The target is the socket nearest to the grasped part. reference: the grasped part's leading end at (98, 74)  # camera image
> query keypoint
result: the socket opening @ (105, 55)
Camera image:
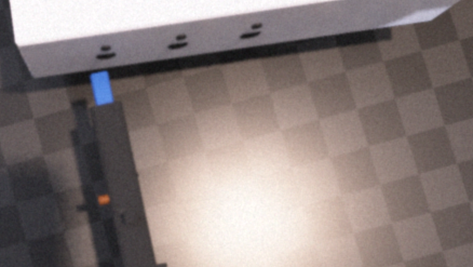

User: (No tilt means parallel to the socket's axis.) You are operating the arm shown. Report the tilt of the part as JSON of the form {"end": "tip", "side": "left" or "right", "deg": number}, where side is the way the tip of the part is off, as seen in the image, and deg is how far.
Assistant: {"end": "tip", "side": "left", "deg": 4}

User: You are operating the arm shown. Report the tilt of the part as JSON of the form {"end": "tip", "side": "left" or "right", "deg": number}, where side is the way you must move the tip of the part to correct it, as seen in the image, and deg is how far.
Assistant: {"end": "tip", "side": "right", "deg": 4}

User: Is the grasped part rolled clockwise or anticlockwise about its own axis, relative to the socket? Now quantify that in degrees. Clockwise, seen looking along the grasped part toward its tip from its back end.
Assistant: Hard to tell from this view: somewhere between 5° clockwise and 23° anticlockwise. A closer look or another angle would help.

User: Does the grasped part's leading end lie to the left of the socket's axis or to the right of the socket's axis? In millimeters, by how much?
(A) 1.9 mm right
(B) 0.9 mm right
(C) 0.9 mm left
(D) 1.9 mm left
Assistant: D
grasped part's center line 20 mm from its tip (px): (119, 173)
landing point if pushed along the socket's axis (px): (96, 56)
